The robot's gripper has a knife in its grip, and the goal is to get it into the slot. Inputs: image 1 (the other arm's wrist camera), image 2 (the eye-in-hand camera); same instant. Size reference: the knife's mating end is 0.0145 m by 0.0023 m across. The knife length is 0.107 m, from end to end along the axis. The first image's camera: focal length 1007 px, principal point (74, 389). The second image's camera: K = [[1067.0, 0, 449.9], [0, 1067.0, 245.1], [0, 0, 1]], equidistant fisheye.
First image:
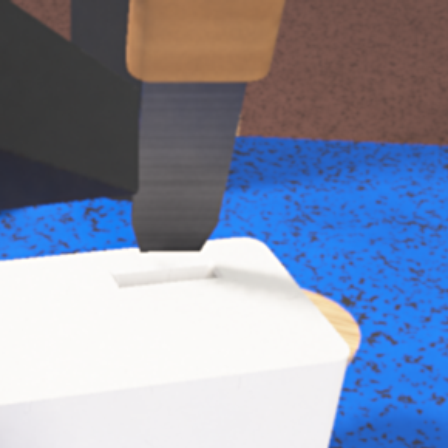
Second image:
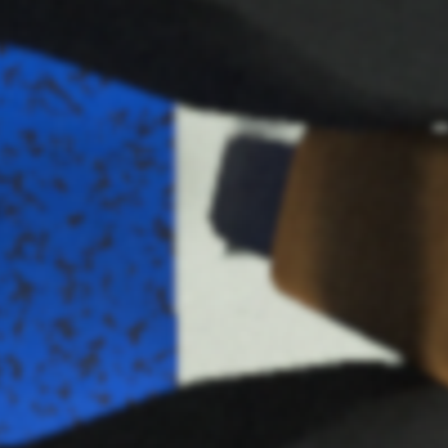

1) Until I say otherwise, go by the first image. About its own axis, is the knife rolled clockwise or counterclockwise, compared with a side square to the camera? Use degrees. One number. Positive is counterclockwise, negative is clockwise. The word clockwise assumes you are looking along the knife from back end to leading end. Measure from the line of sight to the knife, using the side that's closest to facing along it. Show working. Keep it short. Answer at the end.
Across its leading end, its midline runs from (139, 250) to (200, 250)
Square to the camera, that would run from (139, 246) to (200, 254)
So it's rolled about 10° counterclockwise
Answer: 10

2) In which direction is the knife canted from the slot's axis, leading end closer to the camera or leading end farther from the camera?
farther

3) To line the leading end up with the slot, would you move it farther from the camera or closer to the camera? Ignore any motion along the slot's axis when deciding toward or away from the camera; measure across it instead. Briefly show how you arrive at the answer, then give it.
Leading end at (169, 250), slot at (165, 273)
Gap along the axis ≈ 2.7 mm
Pushed straight in, it lands at (168, 263)
Its miss has a component of 9.7 px farther from the camera
Scale that way ≈ 2.84 px/mm
Offset = 9.7 / 2.84 = 3.4 mm
Answer: closer

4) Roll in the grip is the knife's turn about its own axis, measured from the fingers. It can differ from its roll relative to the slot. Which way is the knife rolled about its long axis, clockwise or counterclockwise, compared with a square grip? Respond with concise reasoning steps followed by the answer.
Across its leading end, its midline runs from (139, 250) to (200, 250)
Square in the fingers, that would run from (140, 254) to (199, 245)
So it's rolled about 11° clockwise
Answer: clockwise

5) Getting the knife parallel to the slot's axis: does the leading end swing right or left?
right

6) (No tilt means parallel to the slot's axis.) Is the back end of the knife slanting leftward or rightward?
It slants rightward.

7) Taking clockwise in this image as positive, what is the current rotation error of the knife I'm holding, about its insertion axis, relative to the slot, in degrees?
+13°

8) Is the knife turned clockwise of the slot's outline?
Yes.

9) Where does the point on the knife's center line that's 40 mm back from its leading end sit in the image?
(196, 66)

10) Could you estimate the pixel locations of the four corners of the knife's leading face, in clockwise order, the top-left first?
(139, 247), (199, 247), (200, 252), (139, 253)

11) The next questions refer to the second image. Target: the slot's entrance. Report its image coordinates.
(240, 193)

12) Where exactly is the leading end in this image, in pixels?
(218, 182)

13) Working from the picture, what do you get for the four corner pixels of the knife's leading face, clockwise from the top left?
(222, 146), (230, 147), (214, 219), (206, 217)

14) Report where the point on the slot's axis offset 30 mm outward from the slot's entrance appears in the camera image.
(221, 189)

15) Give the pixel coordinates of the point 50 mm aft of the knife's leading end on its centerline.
(349, 220)

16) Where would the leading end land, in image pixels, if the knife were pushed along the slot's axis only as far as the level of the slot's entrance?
(220, 183)

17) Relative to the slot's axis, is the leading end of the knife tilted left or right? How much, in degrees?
left, 21°

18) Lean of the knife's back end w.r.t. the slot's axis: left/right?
right
